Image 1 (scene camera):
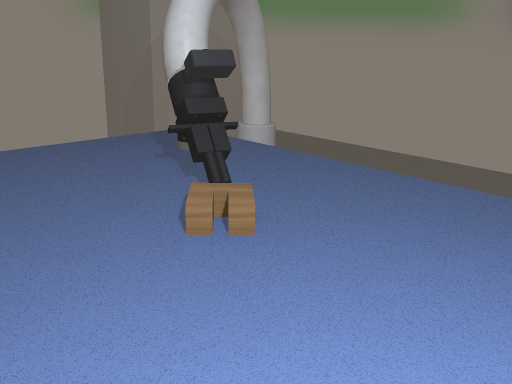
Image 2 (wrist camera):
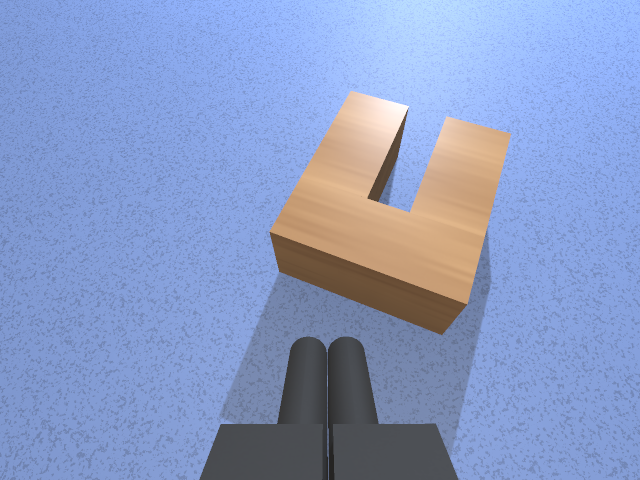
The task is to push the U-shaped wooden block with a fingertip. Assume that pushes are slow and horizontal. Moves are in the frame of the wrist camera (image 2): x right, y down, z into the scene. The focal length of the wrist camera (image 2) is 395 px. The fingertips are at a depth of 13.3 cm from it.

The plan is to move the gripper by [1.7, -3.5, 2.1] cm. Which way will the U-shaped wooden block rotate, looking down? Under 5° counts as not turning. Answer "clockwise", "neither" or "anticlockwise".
neither

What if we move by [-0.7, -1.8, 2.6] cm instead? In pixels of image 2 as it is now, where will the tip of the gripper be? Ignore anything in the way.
[309, 301]

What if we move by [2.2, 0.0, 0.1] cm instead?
[391, 367]

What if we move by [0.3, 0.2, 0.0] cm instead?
[336, 373]

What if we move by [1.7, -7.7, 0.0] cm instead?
[376, 138]

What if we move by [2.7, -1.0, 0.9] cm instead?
[402, 331]
